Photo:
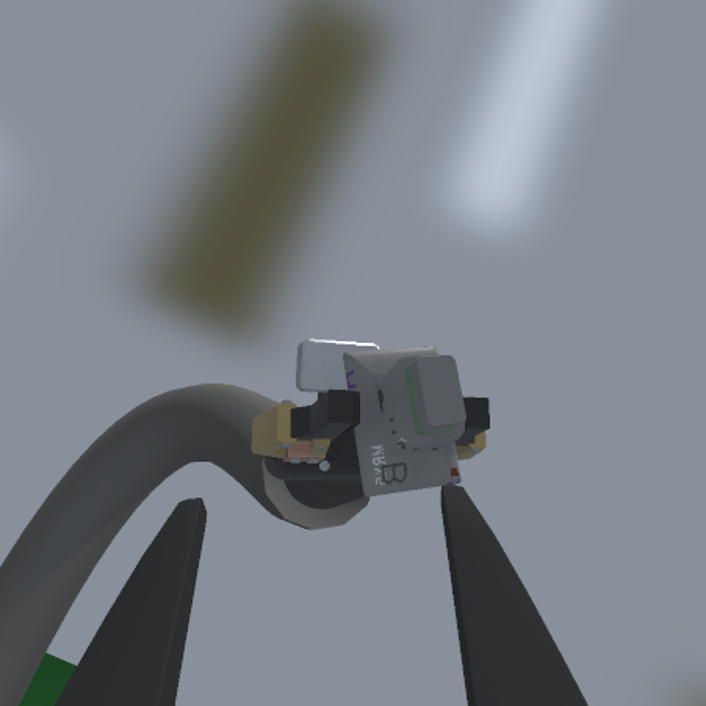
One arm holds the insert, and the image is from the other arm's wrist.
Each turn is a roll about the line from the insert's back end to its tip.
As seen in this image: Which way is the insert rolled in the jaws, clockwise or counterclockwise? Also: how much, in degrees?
Counterclockwise, 9 degrees
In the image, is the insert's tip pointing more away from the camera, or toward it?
Toward
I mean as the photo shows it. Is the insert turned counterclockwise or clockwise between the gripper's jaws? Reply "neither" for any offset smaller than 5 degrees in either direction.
Counterclockwise
